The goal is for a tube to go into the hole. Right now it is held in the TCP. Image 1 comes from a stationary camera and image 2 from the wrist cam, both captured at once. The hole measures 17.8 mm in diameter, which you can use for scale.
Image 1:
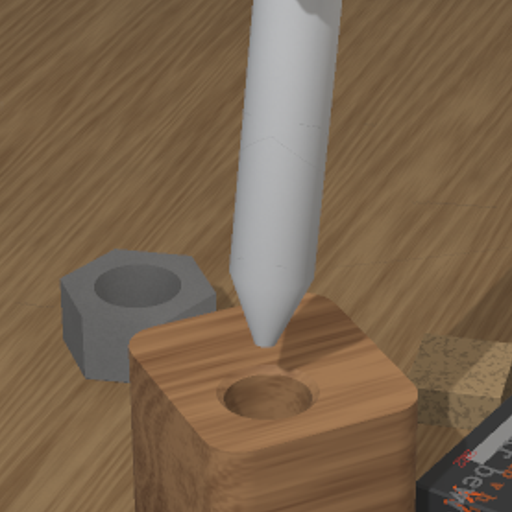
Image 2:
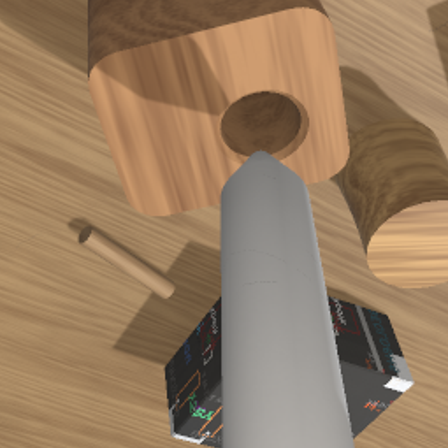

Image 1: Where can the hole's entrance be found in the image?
x=268, y=391
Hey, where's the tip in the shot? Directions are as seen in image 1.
x=264, y=343
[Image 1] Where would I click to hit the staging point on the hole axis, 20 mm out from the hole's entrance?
x=267, y=306
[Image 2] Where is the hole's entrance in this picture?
x=261, y=129
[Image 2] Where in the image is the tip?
x=260, y=159
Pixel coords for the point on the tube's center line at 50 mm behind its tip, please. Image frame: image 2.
x=276, y=330
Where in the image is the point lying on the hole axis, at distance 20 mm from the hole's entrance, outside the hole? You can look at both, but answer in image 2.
x=279, y=189
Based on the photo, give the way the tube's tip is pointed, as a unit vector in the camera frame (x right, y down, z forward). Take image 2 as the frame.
[0.11, -0.47, 0.87]
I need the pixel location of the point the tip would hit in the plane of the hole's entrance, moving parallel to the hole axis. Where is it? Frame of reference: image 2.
x=252, y=129
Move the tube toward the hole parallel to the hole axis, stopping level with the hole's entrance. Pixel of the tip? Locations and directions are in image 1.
x=265, y=386
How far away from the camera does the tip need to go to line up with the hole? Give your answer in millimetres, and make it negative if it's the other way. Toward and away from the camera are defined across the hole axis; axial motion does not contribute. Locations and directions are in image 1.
-2.0
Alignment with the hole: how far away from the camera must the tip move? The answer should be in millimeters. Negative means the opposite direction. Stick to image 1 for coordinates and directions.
-2.0
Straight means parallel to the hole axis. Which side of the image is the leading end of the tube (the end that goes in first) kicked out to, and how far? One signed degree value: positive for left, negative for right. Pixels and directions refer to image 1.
5°
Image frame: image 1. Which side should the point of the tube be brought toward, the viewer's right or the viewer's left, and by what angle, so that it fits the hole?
The viewer's right, 5°
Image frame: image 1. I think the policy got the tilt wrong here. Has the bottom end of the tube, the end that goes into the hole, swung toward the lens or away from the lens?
toward
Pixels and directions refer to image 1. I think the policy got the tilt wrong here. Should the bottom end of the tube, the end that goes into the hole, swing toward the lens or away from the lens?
away
